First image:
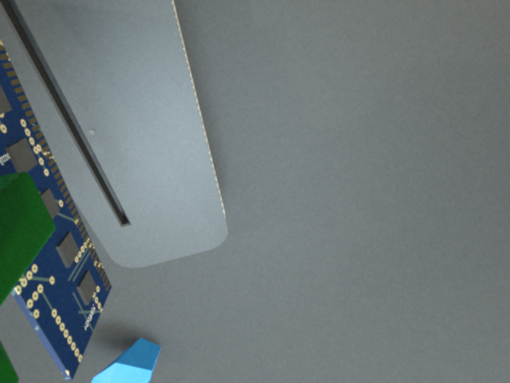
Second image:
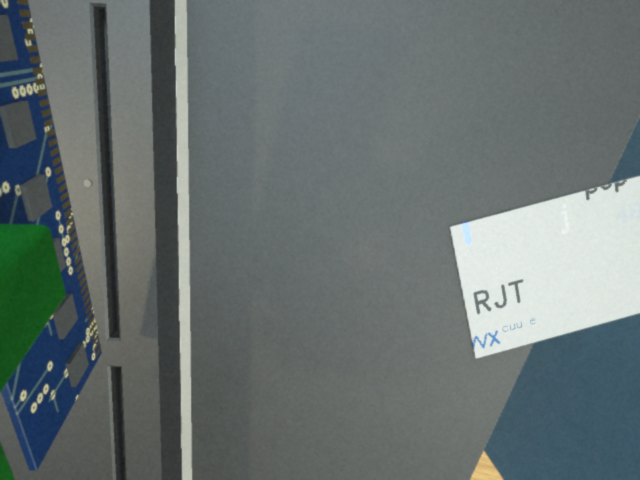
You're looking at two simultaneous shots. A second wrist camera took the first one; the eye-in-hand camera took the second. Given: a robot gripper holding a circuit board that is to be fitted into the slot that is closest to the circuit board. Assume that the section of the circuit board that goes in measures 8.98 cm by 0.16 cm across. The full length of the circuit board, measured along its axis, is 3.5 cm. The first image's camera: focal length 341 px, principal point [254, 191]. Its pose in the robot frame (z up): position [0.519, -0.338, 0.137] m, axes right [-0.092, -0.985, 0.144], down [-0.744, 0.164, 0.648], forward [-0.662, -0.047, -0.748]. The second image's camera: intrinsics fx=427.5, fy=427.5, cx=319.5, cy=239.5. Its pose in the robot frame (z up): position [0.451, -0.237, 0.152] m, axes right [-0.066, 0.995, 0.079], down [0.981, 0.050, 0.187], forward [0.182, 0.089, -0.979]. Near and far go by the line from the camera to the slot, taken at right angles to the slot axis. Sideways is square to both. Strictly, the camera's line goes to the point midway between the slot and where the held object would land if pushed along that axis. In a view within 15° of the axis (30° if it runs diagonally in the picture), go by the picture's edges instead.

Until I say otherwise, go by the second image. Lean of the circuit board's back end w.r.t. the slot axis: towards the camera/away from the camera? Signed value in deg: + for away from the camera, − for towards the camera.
-4
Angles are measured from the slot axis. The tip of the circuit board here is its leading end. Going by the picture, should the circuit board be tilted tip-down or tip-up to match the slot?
tip-down
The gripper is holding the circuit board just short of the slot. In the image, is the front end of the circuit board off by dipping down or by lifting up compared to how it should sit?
up
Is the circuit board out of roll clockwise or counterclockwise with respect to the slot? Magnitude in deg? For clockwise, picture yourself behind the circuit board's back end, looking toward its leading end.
0°
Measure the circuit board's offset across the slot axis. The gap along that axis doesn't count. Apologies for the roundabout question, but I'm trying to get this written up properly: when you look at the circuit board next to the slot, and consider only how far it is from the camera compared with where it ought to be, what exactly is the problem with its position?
It's too close to the camera
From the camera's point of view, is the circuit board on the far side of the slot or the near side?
The near side
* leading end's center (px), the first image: [56, 169]
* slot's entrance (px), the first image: [77, 134]
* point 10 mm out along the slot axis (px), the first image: [72, 150]
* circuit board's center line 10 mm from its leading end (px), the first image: [40, 183]
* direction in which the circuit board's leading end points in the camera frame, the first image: [-0.09, -0.44, 0.90]
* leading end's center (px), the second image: [66, 197]
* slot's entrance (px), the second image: [106, 184]
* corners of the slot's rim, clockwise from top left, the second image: [92, 8], [104, 9], [118, 336], [107, 335]
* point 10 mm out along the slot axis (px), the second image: [86, 186]
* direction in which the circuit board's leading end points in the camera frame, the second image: [-0.09, -0.44, 0.90]
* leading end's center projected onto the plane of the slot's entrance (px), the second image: [112, 190]
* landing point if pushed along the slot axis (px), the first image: [69, 131]
